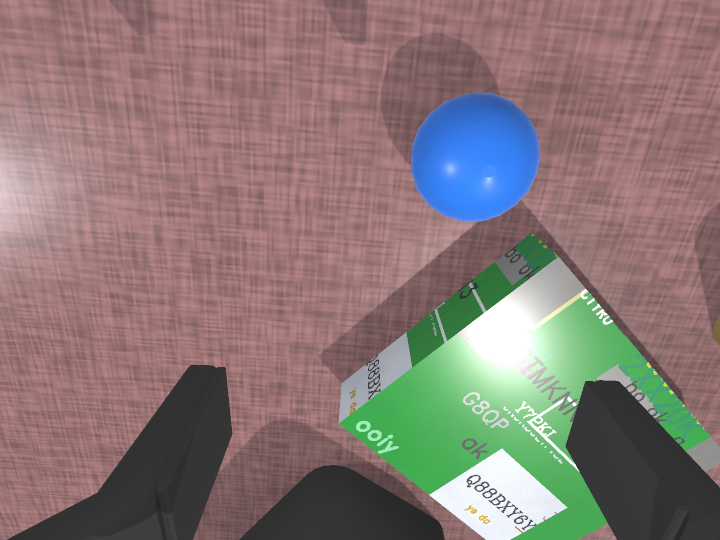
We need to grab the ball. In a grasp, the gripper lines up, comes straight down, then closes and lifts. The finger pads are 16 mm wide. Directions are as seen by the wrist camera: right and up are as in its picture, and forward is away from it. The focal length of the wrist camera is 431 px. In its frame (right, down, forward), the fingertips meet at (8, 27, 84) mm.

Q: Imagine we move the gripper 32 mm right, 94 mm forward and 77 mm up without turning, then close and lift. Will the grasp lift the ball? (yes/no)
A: yes

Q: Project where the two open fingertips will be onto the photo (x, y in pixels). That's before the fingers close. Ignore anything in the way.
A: (376, 144) and (539, 151)

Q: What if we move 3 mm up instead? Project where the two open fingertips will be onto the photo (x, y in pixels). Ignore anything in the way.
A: (229, 386) and (574, 399)
